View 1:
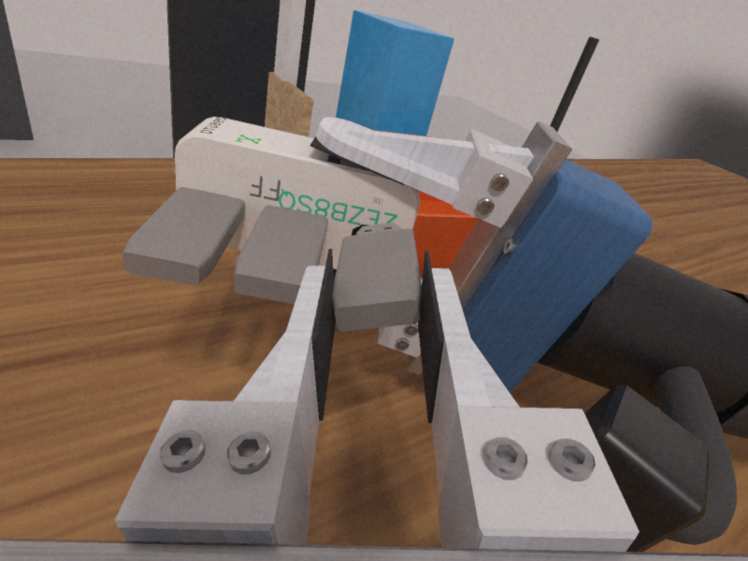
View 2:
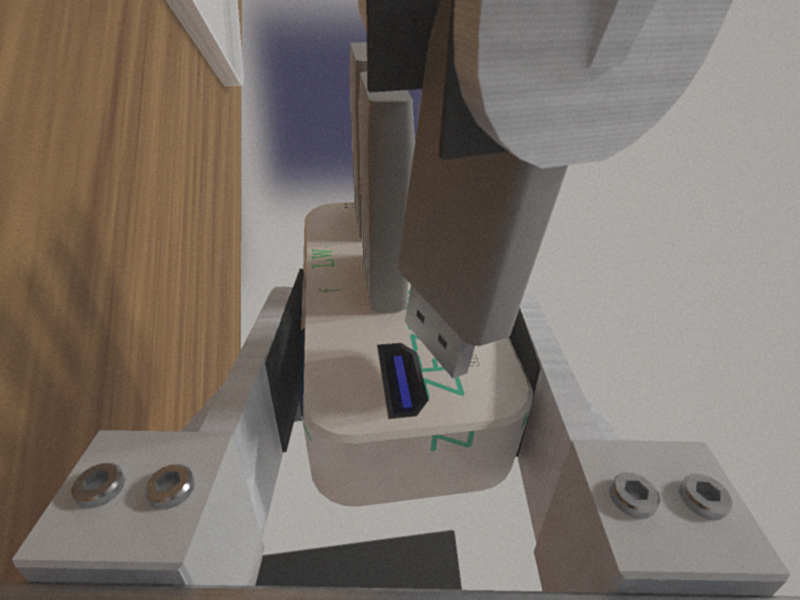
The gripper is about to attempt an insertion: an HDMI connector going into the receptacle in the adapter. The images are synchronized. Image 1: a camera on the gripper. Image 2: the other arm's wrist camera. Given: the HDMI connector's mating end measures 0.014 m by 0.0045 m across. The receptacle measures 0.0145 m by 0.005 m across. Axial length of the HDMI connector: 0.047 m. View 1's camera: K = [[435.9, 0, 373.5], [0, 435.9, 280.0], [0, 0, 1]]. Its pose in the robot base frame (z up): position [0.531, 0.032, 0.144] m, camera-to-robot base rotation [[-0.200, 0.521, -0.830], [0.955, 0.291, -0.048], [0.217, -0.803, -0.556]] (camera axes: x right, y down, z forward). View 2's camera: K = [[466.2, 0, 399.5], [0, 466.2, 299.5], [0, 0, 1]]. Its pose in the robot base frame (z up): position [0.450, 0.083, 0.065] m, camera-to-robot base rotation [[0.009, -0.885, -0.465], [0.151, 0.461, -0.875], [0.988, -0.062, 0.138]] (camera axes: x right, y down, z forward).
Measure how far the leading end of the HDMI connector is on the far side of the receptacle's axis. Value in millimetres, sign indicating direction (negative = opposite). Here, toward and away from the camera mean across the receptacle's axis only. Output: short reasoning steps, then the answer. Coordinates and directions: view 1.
View 1: tip at (379, 230), receptacle at (376, 236)
View 2: tip at (438, 345), receptacle at (402, 377)
Let g be the gap along the axis, d the offset away from view 1's camera, and s the offset to the right in view 1
s ≈ 0.9 mm
In view 1 it looks -1.8 mm out along the axis: 0.49 g + 0.87 d - 0.01 s = -1.8
In view 2 it looks 5.1 mm out along the axis: 0.67 g - 0.27 d - 0.69 s = 5.1
Solving: g = 6.3 mm, d = -5.6 mm
So: -5.6
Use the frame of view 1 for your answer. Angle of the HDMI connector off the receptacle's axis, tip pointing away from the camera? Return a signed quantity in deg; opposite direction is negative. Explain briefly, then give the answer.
Tip at (379, 230)
30 mm back along its center line: (378, 277)
If it were straight, that would be at (377, 287)
The difference has a component of 9.7 px toward the camera
At about 3.21 px/mm, that's 9.7 / 3.21 = 3.0 mm
Its rear end leans asin(3.0 / 30) = 6° that way, so its tip points away from the camera
So: +6
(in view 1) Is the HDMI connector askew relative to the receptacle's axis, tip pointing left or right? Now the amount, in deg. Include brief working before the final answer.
Tip at (379, 230)
30 mm back along its center line: (378, 277)
If it were straight, that would be at (377, 287)
The difference has a component of 0.2 px right
At about 3.94 px/mm, that's 0.2 / 3.94 = 0.1 mm
Its rear end leans asin(0.1 / 30) = 0° that way
So: 0 deg
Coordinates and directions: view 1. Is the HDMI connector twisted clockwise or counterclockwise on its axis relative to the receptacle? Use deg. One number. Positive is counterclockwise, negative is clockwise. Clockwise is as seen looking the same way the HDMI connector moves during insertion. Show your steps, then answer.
Across its tip, its midline runs from (357, 233) to (401, 228)
Matched to the receptacle, that would run from (357, 226) to (400, 235)
So it's rolled about 21° counterclockwise
So: +21
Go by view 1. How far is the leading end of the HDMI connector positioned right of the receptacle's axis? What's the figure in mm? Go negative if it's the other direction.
+0.9
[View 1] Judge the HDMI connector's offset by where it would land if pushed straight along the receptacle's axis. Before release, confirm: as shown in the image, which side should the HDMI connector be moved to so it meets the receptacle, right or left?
Left
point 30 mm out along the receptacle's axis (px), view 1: (373, 290)
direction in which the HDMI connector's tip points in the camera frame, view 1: [0.02, -0.49, 0.87]
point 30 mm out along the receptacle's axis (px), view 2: (409, 212)
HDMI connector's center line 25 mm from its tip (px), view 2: (472, 199)
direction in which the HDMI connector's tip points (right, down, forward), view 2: [-0.12, 0.80, 0.59]
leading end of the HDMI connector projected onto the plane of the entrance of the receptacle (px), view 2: (435, 373)
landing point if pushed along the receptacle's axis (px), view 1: (379, 221)
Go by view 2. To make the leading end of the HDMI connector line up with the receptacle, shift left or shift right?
left
